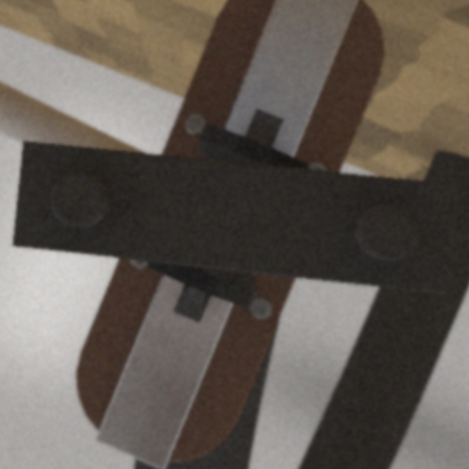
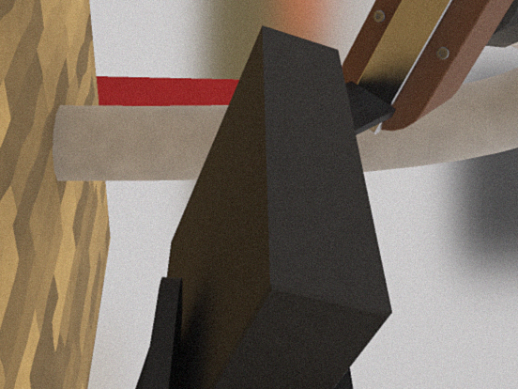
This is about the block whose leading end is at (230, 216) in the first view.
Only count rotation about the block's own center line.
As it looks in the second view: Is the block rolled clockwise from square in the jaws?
yes
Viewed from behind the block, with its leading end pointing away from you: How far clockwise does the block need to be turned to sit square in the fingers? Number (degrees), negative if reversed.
-16.3
